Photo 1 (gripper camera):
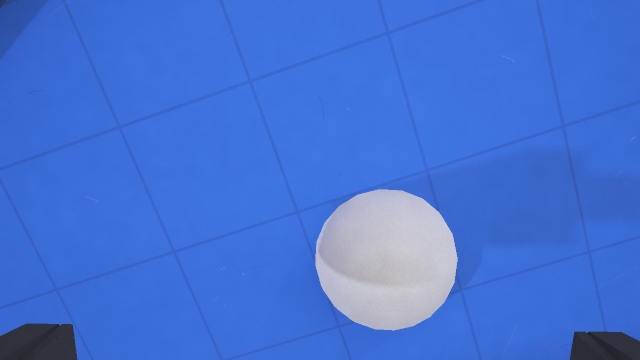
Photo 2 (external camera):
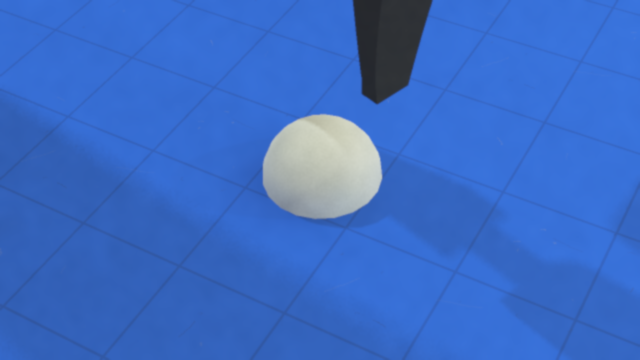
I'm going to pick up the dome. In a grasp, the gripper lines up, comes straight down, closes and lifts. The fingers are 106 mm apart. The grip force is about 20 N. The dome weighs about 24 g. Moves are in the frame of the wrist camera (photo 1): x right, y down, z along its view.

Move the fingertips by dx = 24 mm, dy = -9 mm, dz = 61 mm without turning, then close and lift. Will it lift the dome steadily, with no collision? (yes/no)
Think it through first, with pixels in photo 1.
Open fingertips: (243, 256) and (527, 260)
Their height above the table: 5 mm
Way in: clear.
The fingers overlap it by 22 mm from their tips.
Width at the pads: 51 mm
Once gripped, the pads press on it about 15° from head-on.
Weight: about 24 g
Center of mass: (388, 267), 1 mm horizontally from the middle of where it's gripped
The pads can hold that.
Answer: yes
